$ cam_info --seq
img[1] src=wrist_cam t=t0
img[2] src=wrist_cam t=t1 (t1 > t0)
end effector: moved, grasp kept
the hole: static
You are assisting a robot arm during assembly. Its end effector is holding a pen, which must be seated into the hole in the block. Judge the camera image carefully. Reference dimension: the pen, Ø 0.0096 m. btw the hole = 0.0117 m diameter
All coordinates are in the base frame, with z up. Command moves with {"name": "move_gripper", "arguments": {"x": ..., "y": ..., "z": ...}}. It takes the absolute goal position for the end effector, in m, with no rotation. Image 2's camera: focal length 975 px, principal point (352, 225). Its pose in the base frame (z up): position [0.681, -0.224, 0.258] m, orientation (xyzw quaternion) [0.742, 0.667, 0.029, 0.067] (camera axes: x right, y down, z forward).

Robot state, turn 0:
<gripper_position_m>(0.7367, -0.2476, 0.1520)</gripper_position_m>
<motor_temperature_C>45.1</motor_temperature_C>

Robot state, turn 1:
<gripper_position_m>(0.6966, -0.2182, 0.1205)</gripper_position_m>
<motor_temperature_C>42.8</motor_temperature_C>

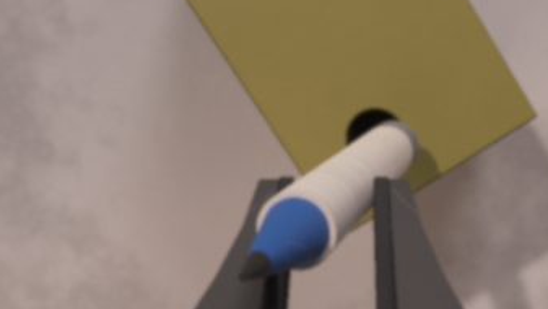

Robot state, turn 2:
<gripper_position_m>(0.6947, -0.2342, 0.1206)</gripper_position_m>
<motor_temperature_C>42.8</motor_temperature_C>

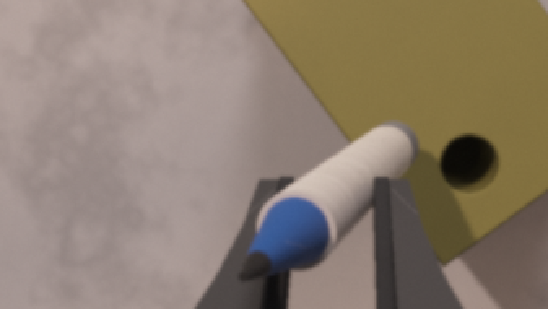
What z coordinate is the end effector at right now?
0.1206

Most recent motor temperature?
42.8 C
